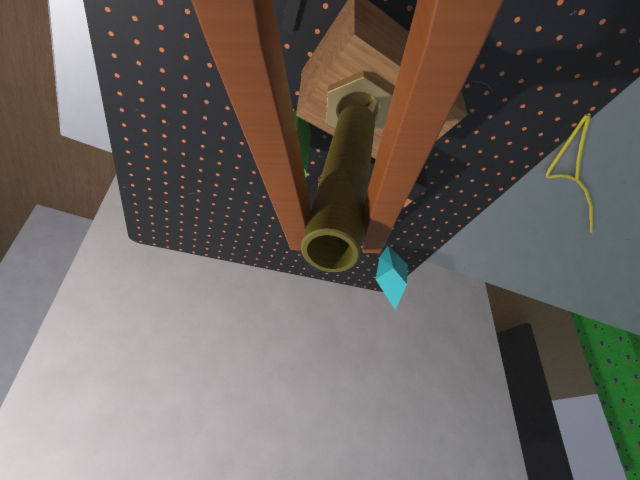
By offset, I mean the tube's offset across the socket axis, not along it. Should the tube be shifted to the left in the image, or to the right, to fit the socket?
It should be shifted to the right.

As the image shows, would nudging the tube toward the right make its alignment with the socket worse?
No

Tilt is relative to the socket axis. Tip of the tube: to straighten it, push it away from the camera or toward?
Toward

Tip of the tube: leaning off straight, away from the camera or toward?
Away

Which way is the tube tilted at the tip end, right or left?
Right

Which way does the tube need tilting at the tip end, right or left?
Left
